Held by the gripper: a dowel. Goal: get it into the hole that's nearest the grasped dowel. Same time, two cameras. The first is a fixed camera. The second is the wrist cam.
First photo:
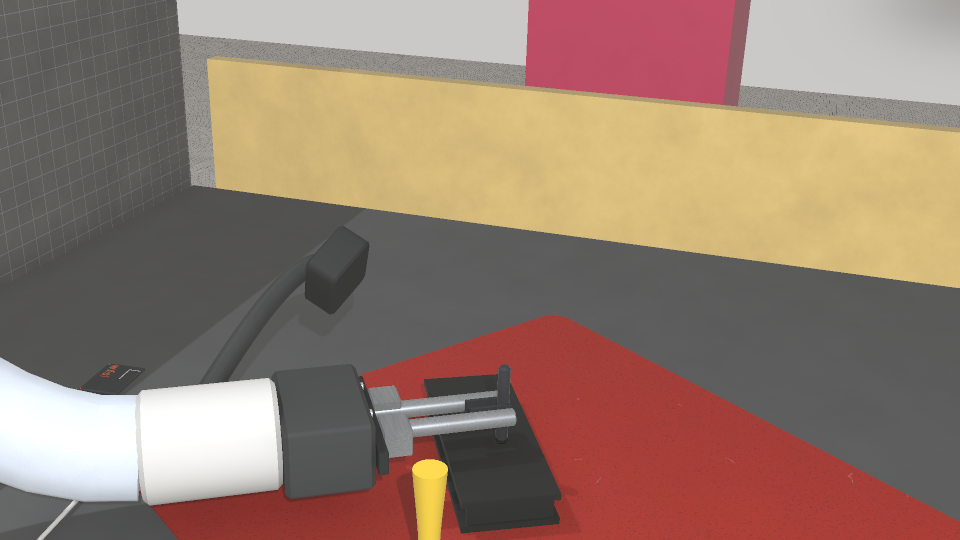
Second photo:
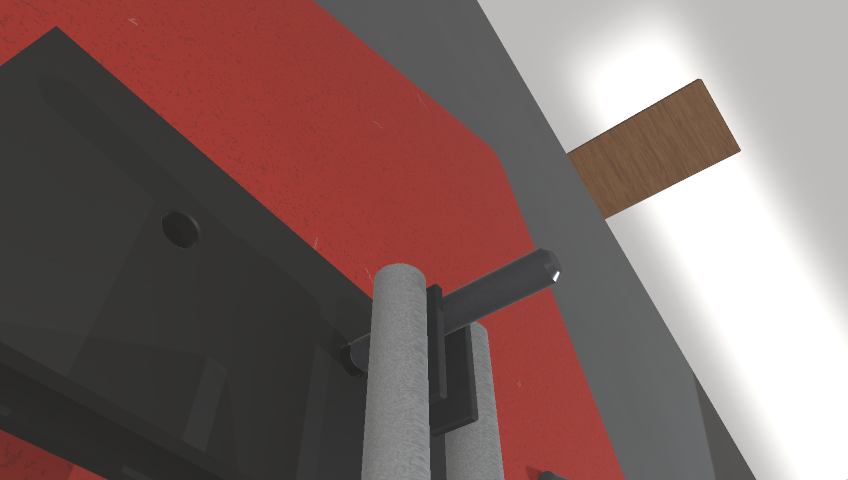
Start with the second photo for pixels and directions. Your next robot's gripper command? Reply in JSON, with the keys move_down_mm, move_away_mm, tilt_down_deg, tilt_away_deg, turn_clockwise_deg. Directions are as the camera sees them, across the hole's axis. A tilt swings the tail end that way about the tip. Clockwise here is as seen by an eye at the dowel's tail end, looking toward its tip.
{"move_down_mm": 0.0, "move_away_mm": 0.0, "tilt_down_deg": 0, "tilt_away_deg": 0, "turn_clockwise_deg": 0}
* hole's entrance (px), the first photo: (501, 440)
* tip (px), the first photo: (501, 438)
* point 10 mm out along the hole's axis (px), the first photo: (502, 426)
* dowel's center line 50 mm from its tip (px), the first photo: (504, 369)
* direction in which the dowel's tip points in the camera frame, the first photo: [-0.03, 0.92, 0.39]
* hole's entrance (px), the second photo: (352, 359)
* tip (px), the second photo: (357, 357)
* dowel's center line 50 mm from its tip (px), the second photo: (544, 267)
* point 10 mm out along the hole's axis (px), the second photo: (385, 344)
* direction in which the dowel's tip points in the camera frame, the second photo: [-0.80, 0.45, 0.41]
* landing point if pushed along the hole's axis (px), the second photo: (352, 360)
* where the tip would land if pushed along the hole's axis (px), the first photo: (501, 440)
